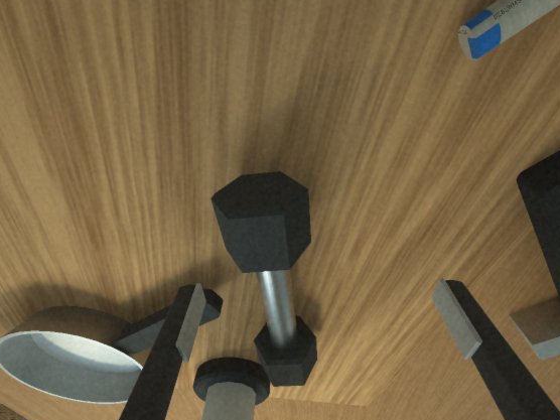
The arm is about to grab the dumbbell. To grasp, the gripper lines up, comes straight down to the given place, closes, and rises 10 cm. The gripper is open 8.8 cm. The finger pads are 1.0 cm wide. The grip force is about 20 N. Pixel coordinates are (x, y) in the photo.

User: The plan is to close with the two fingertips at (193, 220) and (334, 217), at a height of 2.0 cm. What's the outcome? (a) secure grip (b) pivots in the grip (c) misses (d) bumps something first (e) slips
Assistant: b
